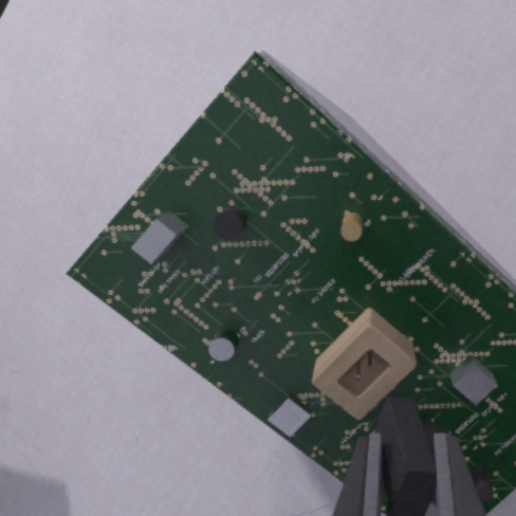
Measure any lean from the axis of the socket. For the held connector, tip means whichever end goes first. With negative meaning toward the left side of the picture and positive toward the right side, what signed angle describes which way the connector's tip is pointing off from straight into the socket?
-8°
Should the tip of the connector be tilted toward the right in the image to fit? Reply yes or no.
yes
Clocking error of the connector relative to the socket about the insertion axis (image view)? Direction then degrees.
CCW 27 deg
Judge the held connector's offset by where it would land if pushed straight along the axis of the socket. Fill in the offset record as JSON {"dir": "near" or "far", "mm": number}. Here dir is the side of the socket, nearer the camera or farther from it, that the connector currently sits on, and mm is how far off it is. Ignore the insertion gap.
{"dir": "far", "mm": 8}
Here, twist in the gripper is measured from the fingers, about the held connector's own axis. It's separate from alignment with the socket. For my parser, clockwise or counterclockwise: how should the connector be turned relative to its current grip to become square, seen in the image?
counterclockwise
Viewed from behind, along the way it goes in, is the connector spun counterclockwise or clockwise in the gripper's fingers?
clockwise
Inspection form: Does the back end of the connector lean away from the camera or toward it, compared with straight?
The back end leans 8° away from the camera.
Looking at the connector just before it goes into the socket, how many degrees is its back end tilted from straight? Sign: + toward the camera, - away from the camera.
-8°
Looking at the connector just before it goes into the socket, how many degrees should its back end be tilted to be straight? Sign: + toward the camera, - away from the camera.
+8°
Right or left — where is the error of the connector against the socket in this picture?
Right
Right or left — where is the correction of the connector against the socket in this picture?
Left
